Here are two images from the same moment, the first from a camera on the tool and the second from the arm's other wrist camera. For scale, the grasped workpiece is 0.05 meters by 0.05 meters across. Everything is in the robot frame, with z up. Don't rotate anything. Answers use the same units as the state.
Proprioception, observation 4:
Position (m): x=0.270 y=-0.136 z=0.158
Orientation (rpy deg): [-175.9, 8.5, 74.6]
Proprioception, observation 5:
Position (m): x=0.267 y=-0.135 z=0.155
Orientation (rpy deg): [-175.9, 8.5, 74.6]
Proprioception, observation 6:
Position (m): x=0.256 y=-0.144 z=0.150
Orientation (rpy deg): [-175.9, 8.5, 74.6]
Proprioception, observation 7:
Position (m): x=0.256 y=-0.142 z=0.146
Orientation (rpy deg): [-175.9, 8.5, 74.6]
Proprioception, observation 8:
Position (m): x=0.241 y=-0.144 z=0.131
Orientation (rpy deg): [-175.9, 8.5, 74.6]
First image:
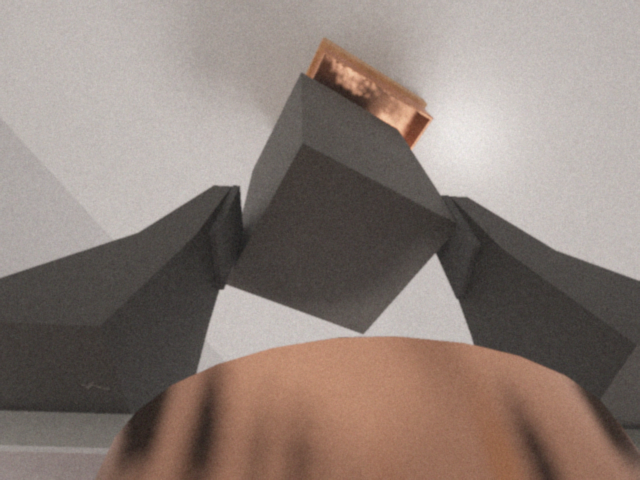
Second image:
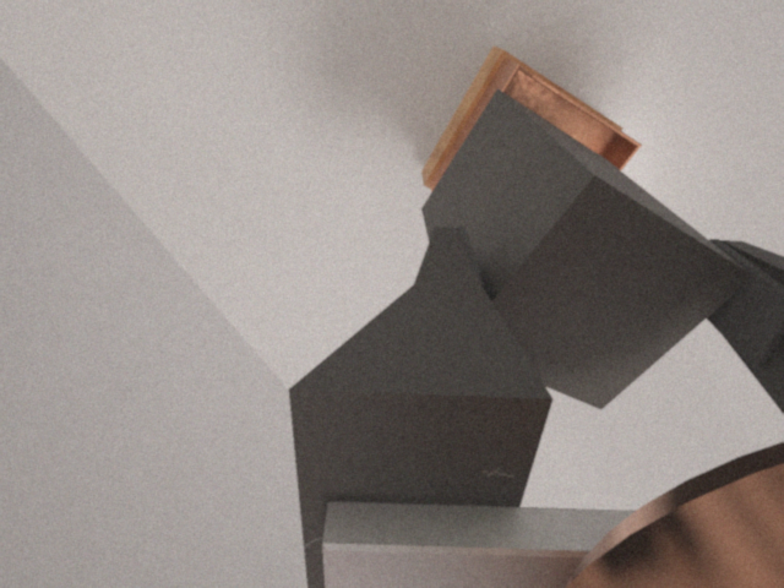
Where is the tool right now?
x=0.241 y=-0.144 z=0.131
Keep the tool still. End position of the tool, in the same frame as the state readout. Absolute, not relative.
x=0.241 y=-0.144 z=0.131
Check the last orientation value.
[-175.9, 8.5, 74.6]
